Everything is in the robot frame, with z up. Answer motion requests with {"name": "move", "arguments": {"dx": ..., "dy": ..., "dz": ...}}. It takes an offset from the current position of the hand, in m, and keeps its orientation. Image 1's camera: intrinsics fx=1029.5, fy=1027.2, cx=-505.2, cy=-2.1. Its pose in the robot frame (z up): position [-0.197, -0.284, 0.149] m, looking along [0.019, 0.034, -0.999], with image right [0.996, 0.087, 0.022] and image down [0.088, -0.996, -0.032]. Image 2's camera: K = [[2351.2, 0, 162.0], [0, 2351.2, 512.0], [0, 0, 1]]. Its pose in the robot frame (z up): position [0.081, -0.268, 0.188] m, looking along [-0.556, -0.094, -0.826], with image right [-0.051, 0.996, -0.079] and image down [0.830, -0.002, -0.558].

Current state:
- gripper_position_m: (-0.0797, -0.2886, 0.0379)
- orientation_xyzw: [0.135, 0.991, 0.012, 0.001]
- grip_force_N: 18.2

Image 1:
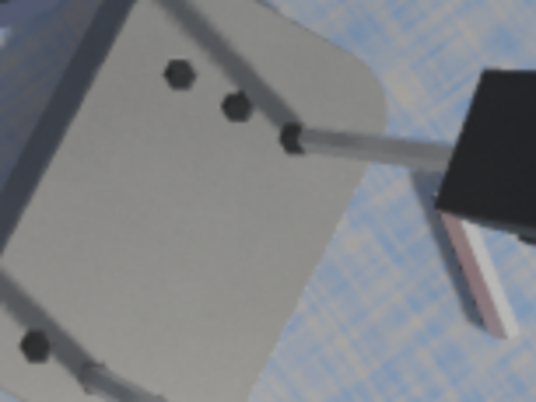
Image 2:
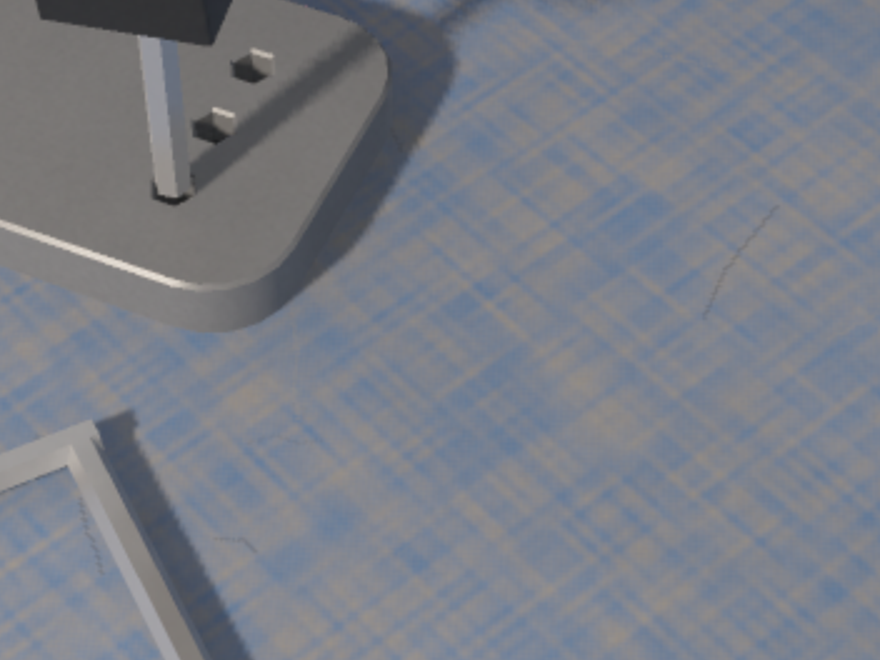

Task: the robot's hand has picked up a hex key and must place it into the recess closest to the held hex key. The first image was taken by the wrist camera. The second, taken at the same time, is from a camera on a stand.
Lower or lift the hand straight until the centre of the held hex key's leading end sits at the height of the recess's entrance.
{"name": "move", "arguments": {"dx": 0.0000, "dy": 0.0000, "dz": -0.0013}}
